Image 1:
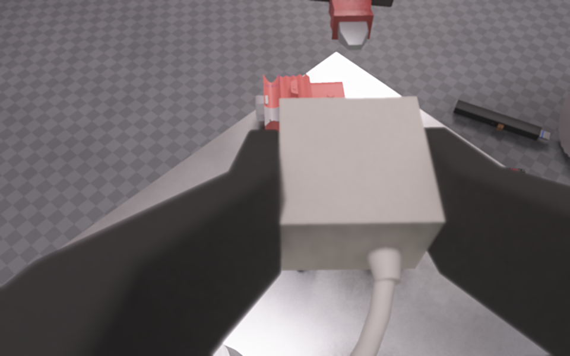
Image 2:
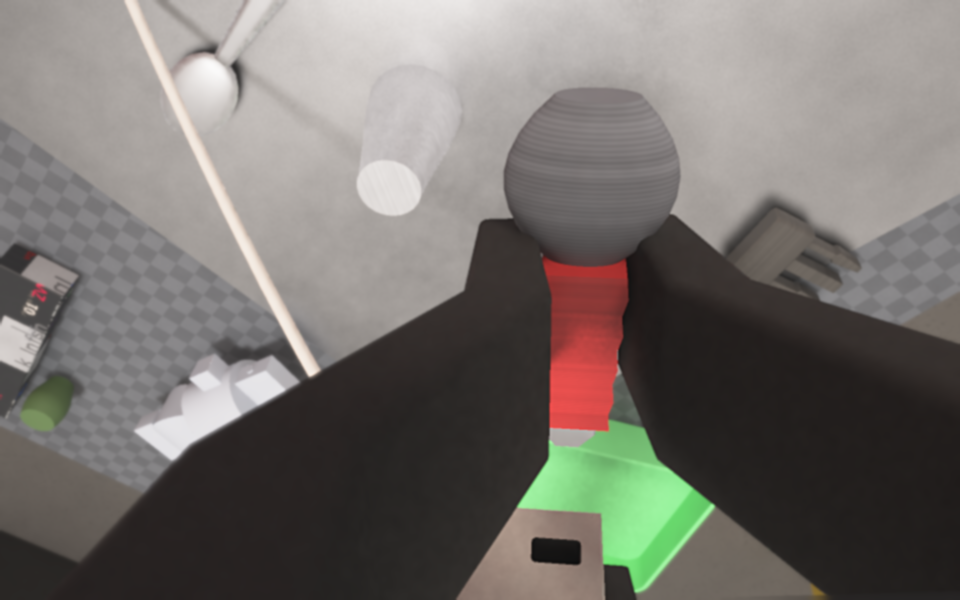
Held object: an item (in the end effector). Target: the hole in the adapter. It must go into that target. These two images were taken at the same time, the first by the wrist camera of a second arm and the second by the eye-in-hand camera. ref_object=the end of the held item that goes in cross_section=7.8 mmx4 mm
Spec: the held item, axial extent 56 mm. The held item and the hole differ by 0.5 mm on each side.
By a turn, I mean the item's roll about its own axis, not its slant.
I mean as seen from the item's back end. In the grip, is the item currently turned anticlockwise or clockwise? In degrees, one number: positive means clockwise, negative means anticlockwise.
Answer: +6

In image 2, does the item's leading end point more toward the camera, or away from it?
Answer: Away

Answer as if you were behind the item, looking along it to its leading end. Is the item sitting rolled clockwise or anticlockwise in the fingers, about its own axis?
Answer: Clockwise

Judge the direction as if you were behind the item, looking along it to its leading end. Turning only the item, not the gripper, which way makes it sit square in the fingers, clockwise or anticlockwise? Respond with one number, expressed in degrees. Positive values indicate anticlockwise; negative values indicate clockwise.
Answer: +6
